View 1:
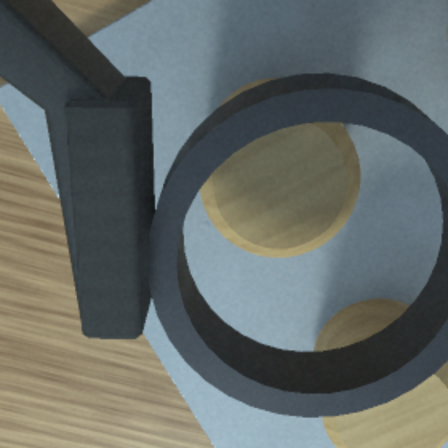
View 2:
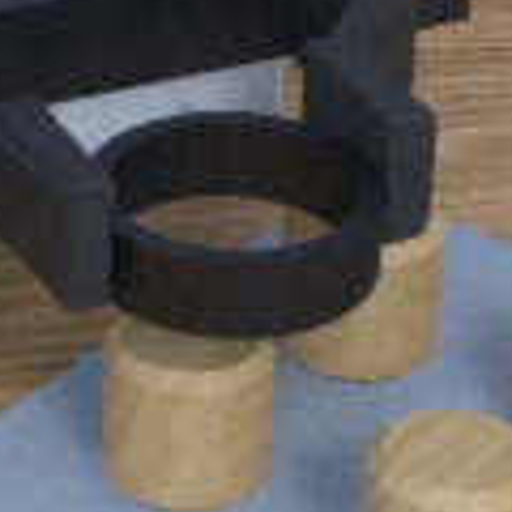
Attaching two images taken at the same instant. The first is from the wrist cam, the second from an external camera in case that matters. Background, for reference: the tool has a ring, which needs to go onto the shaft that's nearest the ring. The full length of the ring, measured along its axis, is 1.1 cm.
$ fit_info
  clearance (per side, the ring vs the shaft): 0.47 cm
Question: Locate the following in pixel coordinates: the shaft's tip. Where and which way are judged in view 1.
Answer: [280, 185]
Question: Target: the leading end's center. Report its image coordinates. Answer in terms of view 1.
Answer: [312, 236]
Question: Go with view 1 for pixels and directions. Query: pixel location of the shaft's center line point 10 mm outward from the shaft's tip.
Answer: [284, 207]
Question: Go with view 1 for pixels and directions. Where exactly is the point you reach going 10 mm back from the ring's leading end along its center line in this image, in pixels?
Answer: [319, 265]
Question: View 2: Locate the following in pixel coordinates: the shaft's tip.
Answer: [190, 334]
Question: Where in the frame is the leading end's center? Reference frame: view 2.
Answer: [229, 259]
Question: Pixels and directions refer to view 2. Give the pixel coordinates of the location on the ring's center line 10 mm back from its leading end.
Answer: [233, 191]
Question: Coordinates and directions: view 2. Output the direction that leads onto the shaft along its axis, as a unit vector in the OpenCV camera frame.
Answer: [0.04, 0.85, 0.53]
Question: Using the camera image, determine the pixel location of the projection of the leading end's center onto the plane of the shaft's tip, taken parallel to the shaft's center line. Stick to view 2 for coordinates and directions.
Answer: [224, 340]
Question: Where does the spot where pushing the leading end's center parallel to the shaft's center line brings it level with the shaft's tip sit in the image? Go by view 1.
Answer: [305, 207]
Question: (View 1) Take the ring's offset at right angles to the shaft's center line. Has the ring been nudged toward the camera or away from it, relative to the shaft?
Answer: Away from it
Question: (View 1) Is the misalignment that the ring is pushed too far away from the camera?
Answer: Yes
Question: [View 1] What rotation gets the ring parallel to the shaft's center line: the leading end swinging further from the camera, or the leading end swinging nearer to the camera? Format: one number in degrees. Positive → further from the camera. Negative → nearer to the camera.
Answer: 0
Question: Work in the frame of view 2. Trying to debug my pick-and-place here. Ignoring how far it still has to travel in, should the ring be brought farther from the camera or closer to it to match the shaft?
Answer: Farther
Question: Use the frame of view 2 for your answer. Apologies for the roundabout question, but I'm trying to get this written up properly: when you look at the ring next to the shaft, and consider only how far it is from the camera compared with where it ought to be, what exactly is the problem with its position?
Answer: It's too close to the camera
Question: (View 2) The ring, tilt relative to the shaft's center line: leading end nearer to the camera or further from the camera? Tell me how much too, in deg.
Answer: 0°
